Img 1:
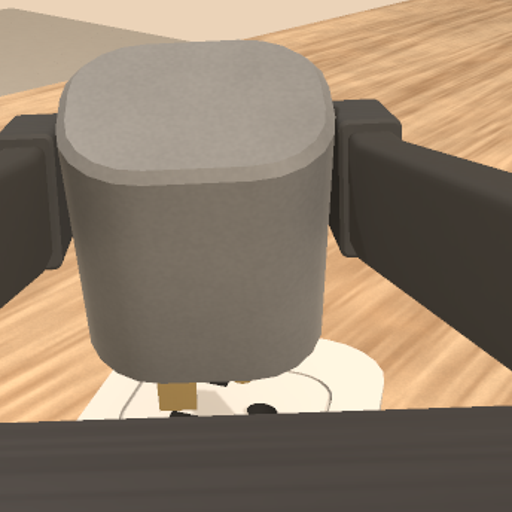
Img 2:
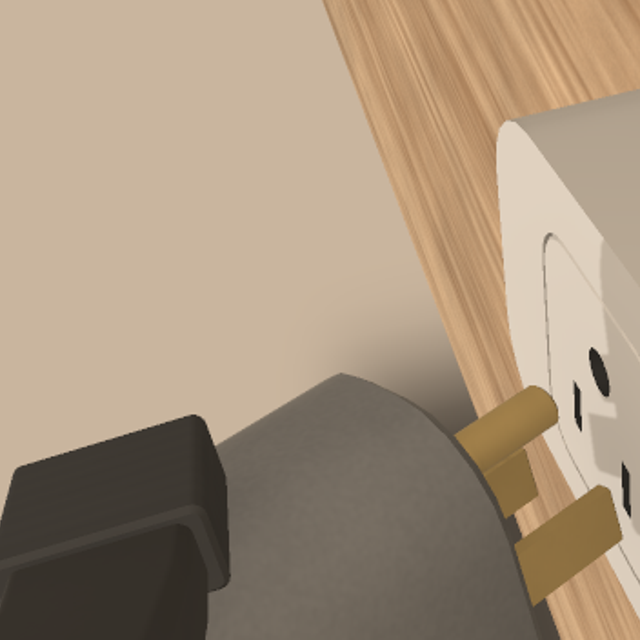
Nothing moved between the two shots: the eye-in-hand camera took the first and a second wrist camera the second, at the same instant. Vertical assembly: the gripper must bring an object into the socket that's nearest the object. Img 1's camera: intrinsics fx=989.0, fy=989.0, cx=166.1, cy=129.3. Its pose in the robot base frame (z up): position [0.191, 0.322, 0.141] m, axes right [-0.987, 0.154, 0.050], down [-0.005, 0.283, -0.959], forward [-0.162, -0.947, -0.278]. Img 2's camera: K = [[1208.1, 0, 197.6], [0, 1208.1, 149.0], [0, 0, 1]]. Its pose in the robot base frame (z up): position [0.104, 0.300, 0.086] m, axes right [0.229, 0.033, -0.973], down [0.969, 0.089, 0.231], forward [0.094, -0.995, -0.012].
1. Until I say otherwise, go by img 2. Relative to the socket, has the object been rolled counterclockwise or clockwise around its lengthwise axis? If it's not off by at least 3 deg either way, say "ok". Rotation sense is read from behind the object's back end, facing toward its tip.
counterclockwise

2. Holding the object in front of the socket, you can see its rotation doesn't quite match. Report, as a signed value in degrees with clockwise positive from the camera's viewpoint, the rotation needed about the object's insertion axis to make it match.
+17 degrees

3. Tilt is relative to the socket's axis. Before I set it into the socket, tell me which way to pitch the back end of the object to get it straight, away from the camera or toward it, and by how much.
Away from the camera by 18°

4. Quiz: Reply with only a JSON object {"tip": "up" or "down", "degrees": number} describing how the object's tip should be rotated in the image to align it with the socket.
{"tip": "down", "degrees": 17}

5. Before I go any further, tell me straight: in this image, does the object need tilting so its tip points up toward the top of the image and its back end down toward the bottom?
No

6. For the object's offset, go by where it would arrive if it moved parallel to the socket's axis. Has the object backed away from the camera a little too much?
Yes

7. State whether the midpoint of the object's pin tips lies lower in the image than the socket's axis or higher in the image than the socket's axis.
lower

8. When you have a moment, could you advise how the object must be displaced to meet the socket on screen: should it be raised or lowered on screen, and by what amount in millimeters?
Raised, 2.6 mm

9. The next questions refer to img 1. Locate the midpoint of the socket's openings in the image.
(228, 404)

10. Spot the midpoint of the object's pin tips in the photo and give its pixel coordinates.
(208, 375)

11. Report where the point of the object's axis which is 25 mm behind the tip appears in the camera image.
(203, 278)

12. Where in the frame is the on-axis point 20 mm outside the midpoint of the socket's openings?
(236, 298)

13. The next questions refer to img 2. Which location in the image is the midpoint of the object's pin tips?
(558, 449)

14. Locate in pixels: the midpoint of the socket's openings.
(600, 412)

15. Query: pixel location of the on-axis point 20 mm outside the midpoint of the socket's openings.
(418, 456)

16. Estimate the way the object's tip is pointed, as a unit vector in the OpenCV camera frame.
[0.83, -0.40, 0.38]

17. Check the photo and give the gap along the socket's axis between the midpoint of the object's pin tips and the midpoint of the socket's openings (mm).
4.7

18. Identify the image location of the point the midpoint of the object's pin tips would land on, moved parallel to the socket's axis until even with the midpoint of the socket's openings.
(600, 438)

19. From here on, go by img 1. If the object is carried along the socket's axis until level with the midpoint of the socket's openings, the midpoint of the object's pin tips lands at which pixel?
(206, 399)

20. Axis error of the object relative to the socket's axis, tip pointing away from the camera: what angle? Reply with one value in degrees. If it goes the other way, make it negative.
24

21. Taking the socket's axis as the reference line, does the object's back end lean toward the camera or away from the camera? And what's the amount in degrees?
24 deg toward
